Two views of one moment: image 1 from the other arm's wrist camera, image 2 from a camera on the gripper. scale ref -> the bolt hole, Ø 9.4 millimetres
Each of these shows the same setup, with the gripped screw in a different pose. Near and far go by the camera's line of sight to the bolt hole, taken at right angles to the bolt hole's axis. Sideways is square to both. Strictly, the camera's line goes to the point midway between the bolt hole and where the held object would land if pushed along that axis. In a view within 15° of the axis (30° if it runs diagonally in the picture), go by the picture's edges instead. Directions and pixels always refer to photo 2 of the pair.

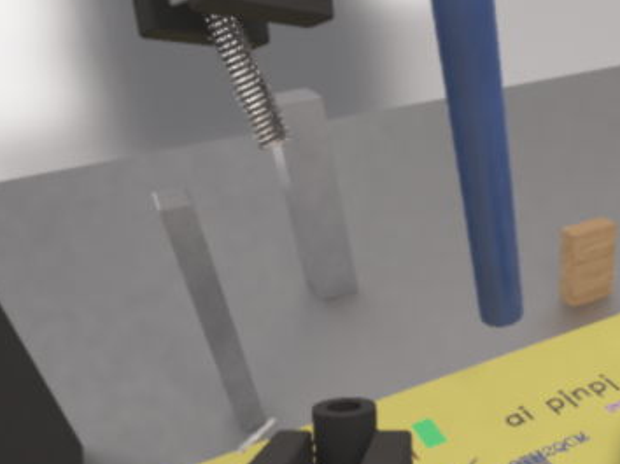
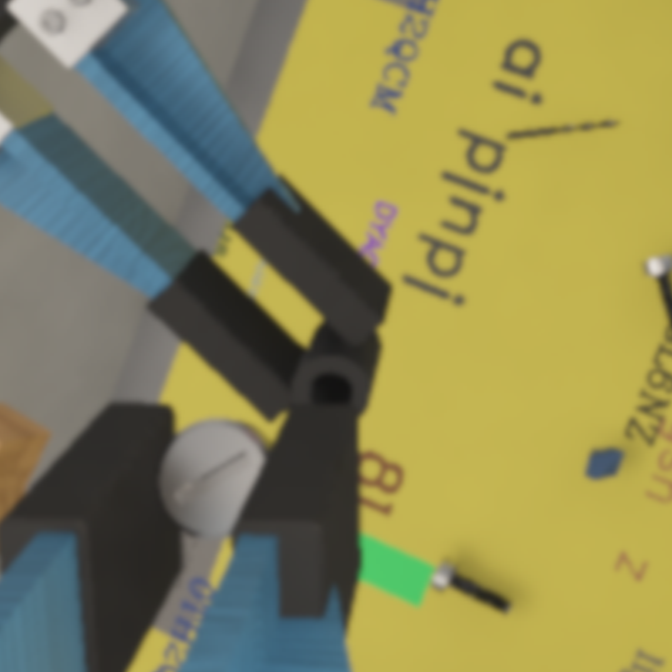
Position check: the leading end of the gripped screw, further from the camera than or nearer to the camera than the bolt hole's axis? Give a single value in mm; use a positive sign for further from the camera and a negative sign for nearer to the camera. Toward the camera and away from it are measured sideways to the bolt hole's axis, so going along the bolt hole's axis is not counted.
-13
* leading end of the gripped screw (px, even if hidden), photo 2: [272, 471]
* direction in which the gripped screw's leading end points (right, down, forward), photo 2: [0.04, 0.14, 0.99]

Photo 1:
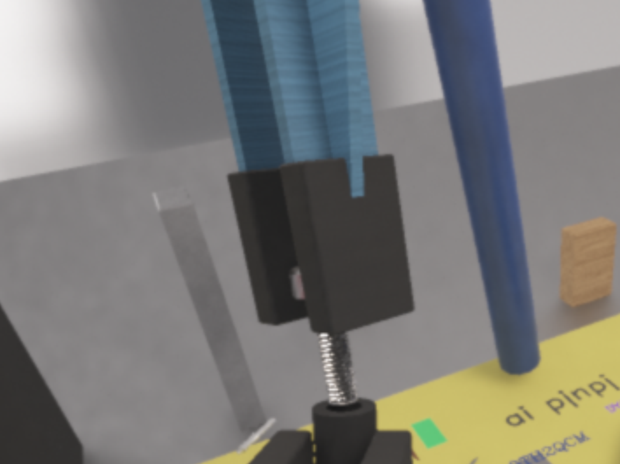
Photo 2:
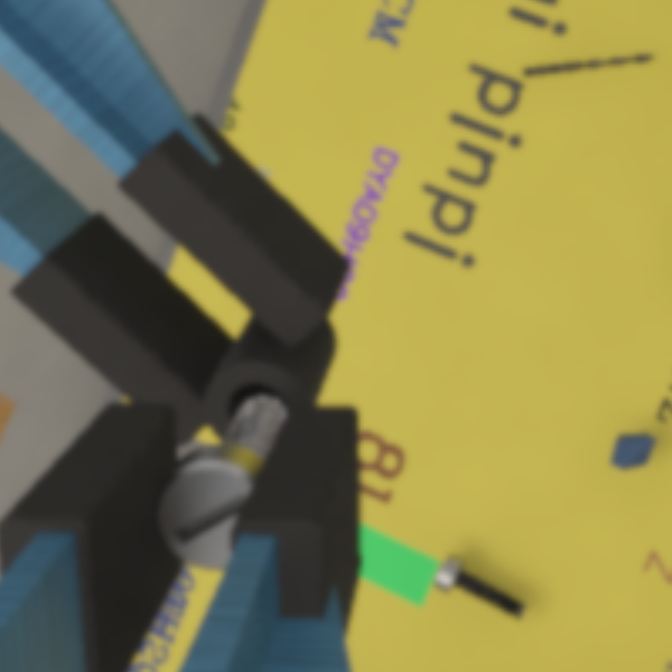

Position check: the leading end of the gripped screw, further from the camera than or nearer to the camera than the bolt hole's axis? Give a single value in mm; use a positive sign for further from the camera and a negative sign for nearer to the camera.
0
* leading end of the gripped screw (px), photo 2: [264, 419]
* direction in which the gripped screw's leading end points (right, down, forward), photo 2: [0.01, -0.23, 0.97]

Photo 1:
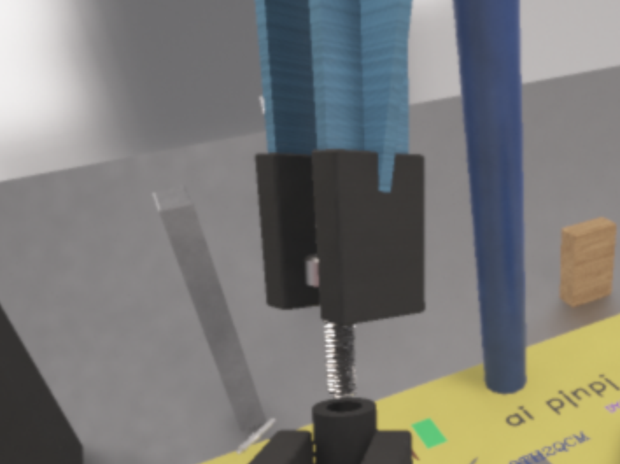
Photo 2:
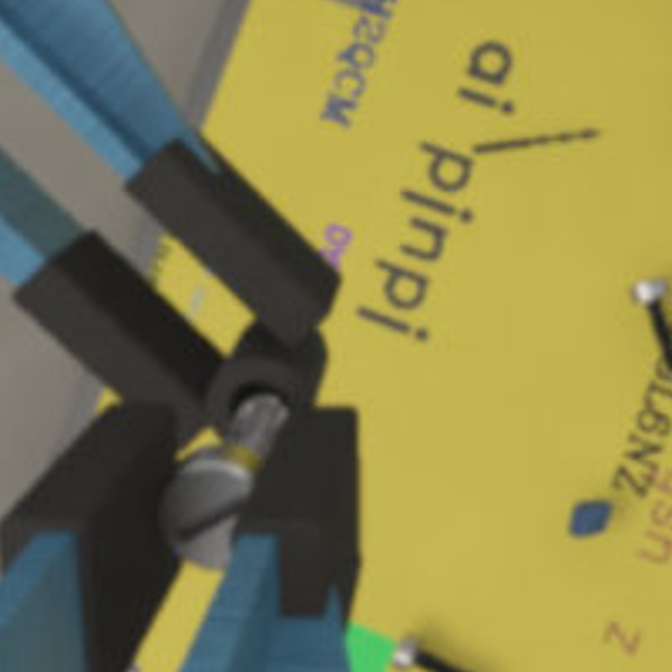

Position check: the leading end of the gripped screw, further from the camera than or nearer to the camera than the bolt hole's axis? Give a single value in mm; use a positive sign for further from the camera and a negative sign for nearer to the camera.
0
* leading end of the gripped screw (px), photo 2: [264, 419]
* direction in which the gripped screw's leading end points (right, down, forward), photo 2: [0.01, -0.23, 0.97]

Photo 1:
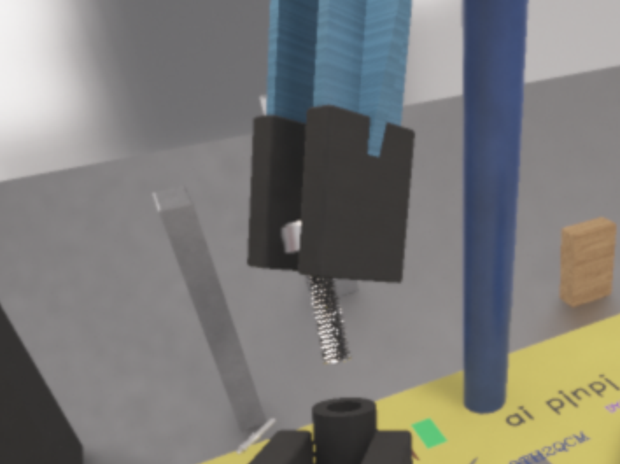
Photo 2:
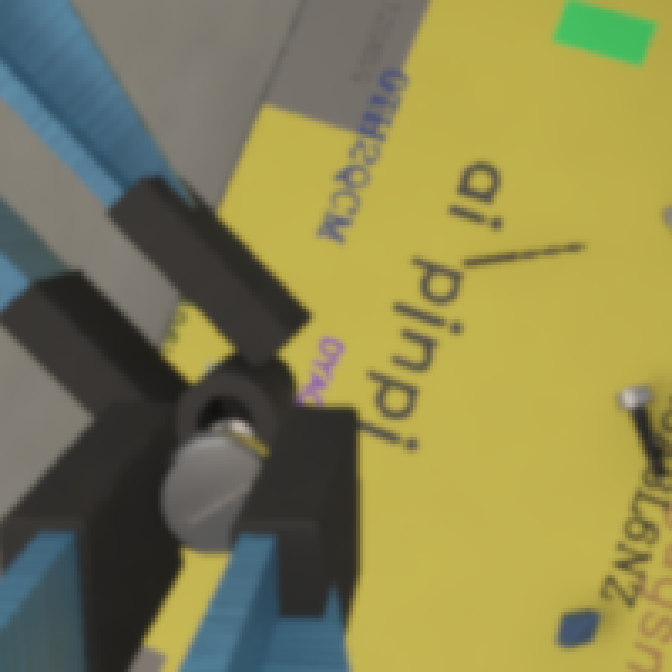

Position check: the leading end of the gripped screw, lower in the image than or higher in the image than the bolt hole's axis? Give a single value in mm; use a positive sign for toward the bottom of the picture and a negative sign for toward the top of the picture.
1
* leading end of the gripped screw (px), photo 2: [231, 445]
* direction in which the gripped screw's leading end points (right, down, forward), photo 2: [-0.16, -0.04, 0.99]

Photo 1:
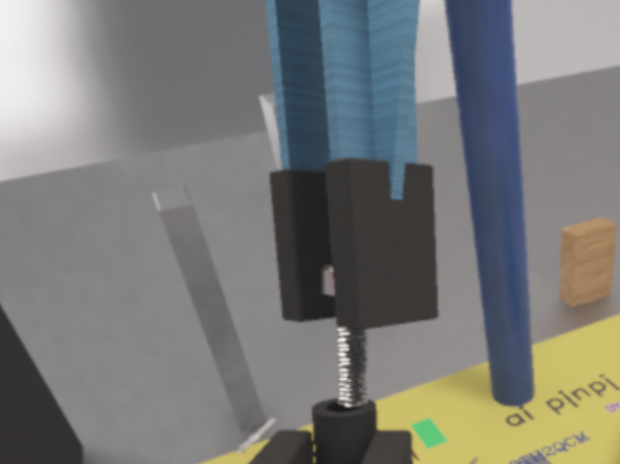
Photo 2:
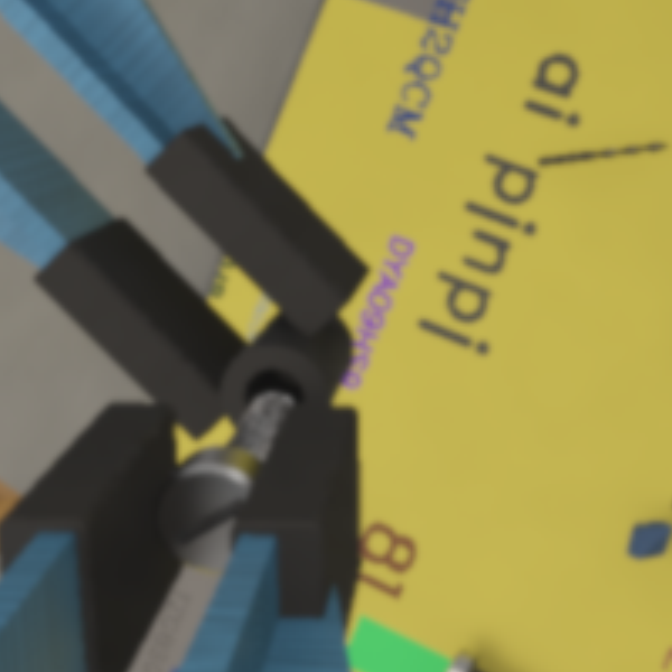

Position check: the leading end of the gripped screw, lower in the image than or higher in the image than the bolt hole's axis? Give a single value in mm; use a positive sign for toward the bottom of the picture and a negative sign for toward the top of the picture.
3
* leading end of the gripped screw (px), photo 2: [275, 416]
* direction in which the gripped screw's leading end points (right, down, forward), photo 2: [0.06, -0.26, 0.96]
